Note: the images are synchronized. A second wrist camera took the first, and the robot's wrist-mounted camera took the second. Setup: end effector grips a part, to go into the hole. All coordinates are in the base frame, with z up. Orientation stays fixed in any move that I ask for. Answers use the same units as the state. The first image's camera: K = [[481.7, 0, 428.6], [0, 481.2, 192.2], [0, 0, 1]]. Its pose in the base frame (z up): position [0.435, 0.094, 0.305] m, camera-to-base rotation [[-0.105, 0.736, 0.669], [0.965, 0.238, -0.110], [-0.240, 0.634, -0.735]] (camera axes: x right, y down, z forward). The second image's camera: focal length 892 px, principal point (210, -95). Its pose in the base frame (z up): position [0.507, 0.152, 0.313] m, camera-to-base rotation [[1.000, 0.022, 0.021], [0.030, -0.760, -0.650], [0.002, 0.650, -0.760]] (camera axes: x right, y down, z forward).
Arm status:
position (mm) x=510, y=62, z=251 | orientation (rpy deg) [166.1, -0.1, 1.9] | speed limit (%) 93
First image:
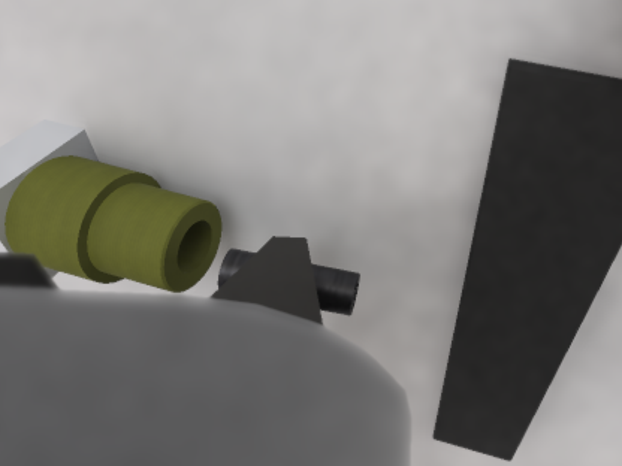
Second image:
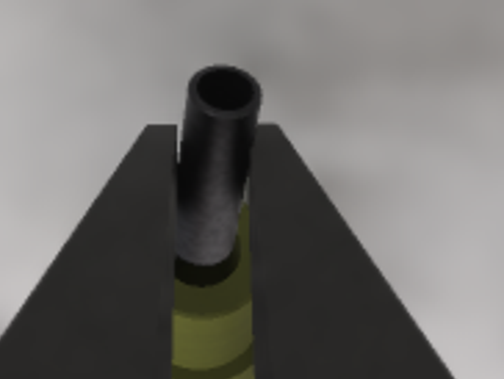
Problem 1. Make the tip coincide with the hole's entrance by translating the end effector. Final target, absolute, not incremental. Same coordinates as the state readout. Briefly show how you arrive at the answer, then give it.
Now at x=510, y=62, z=251
Move by x=0, y=-8, z=-3
x: 510 + 0 = 510
y: 62 - 8 = 54
z: 251 - 3 = 248
=> x=510, y=54, z=248
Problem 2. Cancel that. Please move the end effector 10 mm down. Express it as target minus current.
x=0, y=0, z=-10
